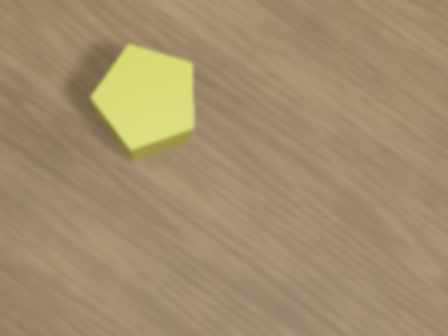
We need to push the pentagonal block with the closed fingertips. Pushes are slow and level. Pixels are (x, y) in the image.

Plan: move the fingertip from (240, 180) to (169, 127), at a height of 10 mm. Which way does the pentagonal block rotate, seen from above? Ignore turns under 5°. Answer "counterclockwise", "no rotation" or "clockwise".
no rotation
